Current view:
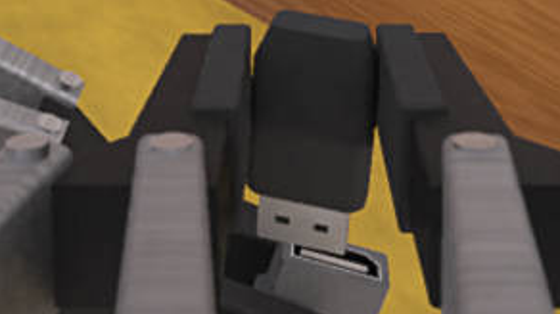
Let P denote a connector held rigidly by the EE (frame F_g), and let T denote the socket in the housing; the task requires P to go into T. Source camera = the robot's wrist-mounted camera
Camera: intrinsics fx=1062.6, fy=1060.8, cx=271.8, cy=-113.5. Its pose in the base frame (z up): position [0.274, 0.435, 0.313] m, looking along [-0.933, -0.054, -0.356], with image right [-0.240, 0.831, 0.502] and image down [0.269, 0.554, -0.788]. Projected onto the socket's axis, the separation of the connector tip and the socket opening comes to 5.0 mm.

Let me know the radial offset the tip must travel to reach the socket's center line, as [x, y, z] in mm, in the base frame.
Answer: [-5.5, 5.9, 1.5]
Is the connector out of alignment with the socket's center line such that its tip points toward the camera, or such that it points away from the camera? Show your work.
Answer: If it were straight, the connector would be seen about 54° from end-on
It's seen about 51° from end-on
Its tail end leans 54 - 51 = 3° toward the camera, so its tip points away from the camera
=> away
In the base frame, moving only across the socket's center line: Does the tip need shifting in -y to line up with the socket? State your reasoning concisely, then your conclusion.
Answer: Move right ≈ 6.0 mm, along [0.02, 0.97, 0.24]
Move away from the camera ≈ 5.7 mm, along [-1.00, 0.02, 0.01]
y: 6.0 × 0.97 + 5.7 × 0.02 = 5.9 mm
=> no
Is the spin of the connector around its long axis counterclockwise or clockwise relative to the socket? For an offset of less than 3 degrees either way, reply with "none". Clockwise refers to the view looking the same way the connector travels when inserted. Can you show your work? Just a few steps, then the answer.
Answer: Across its tip, its midline runs from [260, 228] to [346, 247]
Matched to the socket, that would run from [258, 234] to [347, 241]
So it's rolled about 12° clockwise
=> clockwise
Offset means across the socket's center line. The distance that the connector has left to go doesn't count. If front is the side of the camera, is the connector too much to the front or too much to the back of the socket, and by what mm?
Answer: Too much to the front, 5.7 mm.
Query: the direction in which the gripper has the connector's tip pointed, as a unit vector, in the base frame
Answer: [-0.06, 0.45, -0.89]
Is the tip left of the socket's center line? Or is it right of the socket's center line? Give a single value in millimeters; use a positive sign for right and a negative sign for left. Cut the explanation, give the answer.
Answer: -6.0
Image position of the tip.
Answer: [303, 237]
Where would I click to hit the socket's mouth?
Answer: [336, 256]
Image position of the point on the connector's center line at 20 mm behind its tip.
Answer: [312, 129]
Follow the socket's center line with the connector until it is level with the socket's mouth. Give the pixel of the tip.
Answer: [293, 262]
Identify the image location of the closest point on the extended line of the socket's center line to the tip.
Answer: [345, 232]
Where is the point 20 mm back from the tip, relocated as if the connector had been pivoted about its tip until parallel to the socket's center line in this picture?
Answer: [341, 133]
